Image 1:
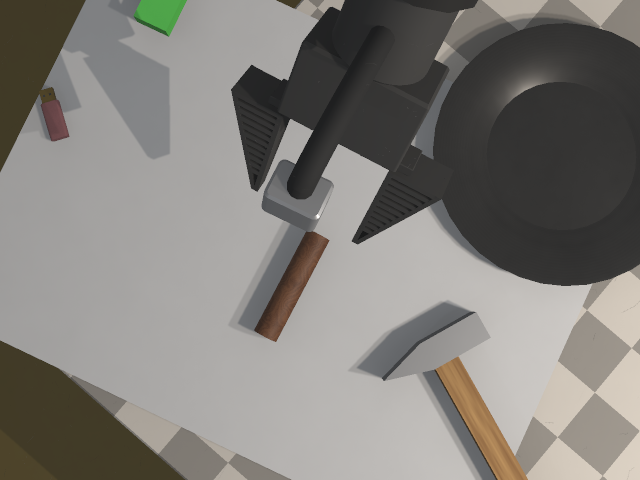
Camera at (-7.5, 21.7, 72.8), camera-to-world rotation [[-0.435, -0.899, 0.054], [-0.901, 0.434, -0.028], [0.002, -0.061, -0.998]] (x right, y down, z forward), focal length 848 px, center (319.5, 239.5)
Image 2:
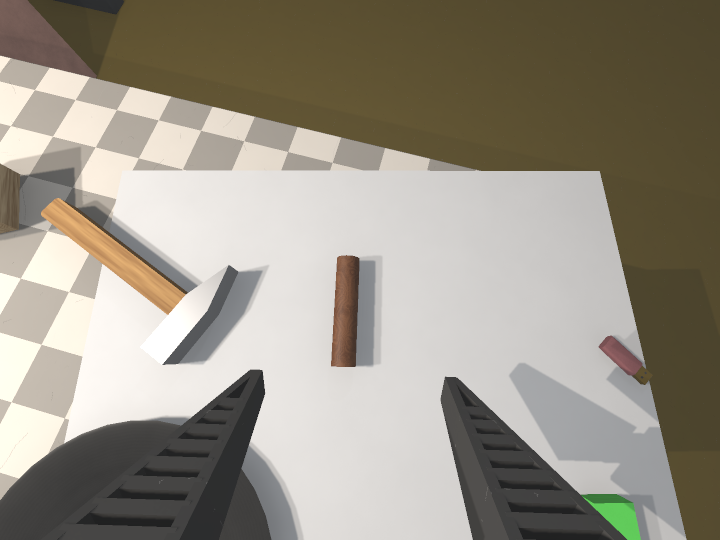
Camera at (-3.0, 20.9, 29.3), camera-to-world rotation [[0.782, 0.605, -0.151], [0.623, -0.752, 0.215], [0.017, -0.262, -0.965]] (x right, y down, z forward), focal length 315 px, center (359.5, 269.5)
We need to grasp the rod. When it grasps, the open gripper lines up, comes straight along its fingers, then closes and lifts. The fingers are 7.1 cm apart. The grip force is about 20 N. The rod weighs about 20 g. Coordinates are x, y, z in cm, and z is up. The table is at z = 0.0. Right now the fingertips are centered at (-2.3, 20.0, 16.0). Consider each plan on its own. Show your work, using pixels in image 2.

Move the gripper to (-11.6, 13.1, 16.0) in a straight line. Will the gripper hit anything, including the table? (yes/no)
Path of the gripper's tip: (353, 385) to (61, 374)
Height above the table: 16.0 cm to 16.0 cm
Nothing is in the way.
Answer: no

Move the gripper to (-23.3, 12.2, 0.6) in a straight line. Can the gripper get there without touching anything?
Path of the gripper's tip: (353, 385) to (122, 289)
Height above the table: 16.0 cm to 0.6 cm
After 23.3 cm, a finger hits the hammer at (181, 303).
Answer: No.

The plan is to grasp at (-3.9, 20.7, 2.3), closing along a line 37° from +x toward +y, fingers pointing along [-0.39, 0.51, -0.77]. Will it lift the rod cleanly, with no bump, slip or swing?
Open fingertips: (301, 349) and (386, 351)
Their height above the table: 2.3 cm
Way in: clear.
The fingers overlap it by 0.3 cm from their tips.
They meet a corner or a slope.
That's too steep for friction to hold.
Answer: No.
